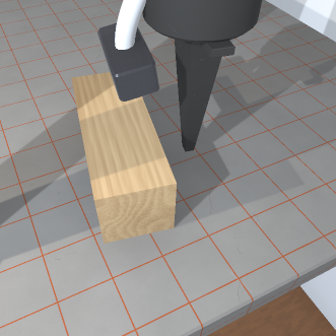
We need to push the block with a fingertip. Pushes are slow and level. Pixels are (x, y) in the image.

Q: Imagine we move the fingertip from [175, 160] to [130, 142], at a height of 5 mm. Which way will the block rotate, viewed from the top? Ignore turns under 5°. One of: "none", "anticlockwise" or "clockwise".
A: anticlockwise
